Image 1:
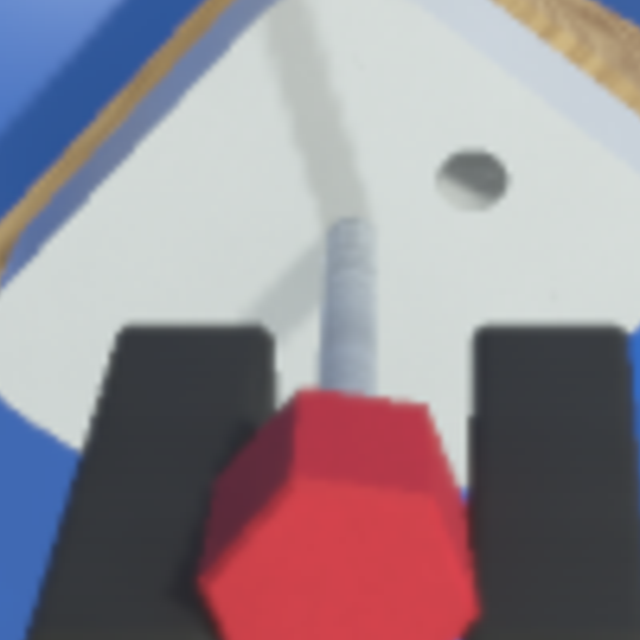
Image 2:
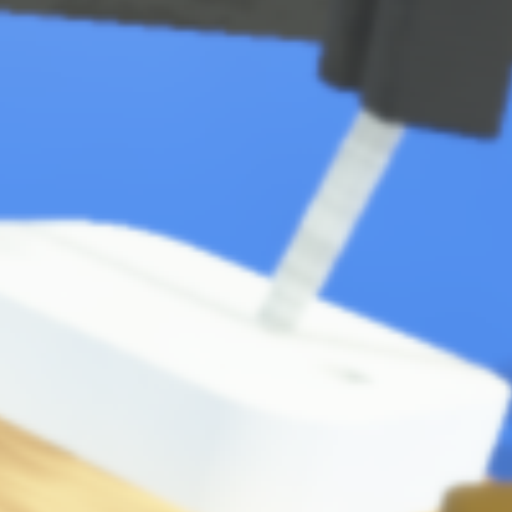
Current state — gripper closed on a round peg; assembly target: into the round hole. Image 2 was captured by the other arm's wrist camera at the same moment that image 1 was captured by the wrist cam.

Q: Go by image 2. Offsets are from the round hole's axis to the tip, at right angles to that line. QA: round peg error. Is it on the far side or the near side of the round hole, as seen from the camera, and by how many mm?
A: Far side, 9.1 mm
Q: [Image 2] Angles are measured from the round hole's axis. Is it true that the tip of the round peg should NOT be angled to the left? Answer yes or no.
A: yes
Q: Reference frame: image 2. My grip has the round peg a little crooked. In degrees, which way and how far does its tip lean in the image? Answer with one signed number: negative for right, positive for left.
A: 12.1°
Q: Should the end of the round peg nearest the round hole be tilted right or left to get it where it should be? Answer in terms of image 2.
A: right
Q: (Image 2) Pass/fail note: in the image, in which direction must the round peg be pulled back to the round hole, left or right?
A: Right
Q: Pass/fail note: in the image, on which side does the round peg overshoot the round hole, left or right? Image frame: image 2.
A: Left
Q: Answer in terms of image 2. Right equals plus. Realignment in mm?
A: 7.4 mm
